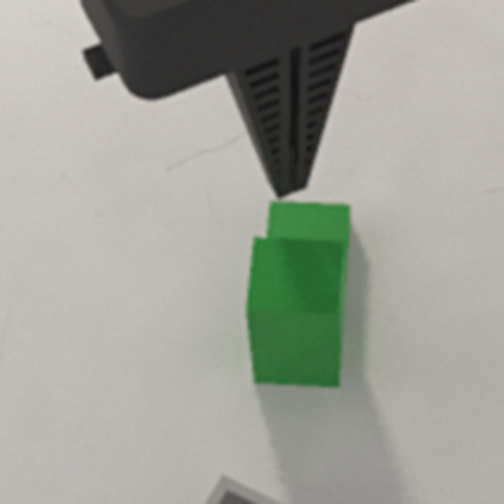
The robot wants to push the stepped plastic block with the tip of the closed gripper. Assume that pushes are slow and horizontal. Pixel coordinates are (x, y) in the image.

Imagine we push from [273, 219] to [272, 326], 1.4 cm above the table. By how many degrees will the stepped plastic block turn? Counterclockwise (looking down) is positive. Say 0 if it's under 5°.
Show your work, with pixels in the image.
In the image, it goes mostly down.
The center of mass is at [299, 301]. Projected to the push's height, it's at [300, 313].
The push's line passes left of the center of mass.
Pushing down, left of the center of mass, turns it counterclockwise.
Answer: 30
